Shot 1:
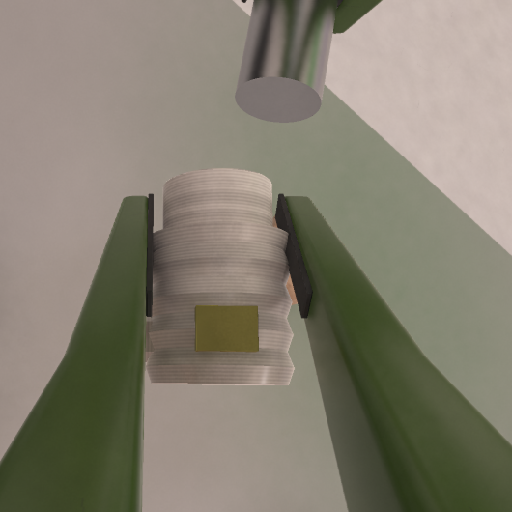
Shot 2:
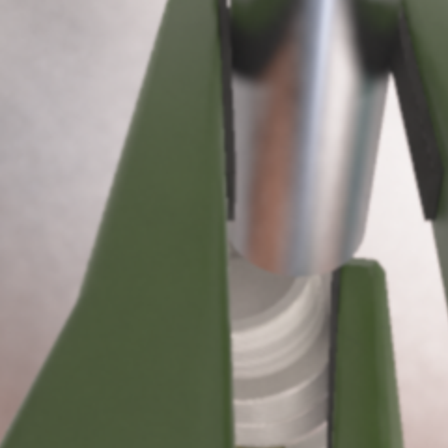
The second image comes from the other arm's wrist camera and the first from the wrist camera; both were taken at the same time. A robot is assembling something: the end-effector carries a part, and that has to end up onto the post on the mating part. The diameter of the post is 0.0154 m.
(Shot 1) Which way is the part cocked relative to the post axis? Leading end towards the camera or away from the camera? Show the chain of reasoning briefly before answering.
If it were straight, the part would be seen about 67° from end-on
It's seen about 72° from end-on
Its tail end leans 72 - 67 = 5° away from the camera, so its leading end points towards the camera
So: Towards

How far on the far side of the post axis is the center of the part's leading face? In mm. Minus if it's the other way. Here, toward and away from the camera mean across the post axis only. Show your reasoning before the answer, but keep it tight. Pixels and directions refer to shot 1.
Shot 1: leading end at [216, 186], post at [277, 101]
Shot 2: leading end at [234, 266], post at [295, 220]
Let g be the gap along the axis, d the offset away from shot 1's camera, and s the offset to the right in shot 1
s ≈ -7.9 mm
In shot 1 it looks 16.1 mm out along the axis: 0.86 g + 0.51 d + 0.02 s = 16.1
In shot 2 it looks 6.3 mm out along the axis: 0.64 g - 0.75 d + 0.15 s = 6.3
Solving: g = 16.5 mm, d = 4.1 mm
So: +4.1

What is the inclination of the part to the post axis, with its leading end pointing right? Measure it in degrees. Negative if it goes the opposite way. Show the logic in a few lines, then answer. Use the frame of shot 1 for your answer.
Leading end at [216, 186]
30 mm back along its center line: [218, 349]
If it were straight, that would be at [185, 344]
The difference has a component of 33.2 px right
At about 5.78 px/mm, that's 33.2 / 5.78 = 5.7 mm
Its tail end leans asin(5.7 / 30) = 11° that way, so its leading end points left
So: -11

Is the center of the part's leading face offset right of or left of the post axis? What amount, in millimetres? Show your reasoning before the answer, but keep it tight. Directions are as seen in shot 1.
Leading end at [216, 186], post at [277, 101]
Gap along the axis ≈ 16.4 mm
Pushed straight on, it lands at [232, 106]
Its miss has a component of 43.0 px left
Scale that way ≈ 5.46 px/mm
Offset = 43.0 / 5.46 = 7.9 mm
So: Left, 7.9 mm
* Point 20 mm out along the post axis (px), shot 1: [258, 203]
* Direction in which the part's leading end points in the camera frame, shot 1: [0.02, -0.99, 0.17]
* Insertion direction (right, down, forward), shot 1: [0.21, -0.95, 0.21]
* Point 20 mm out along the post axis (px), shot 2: [285, 325]
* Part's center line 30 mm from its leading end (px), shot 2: [273, 392]
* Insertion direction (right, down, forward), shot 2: [-0.03, -0.67, -0.74]
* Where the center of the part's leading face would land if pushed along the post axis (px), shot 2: [237, 177]
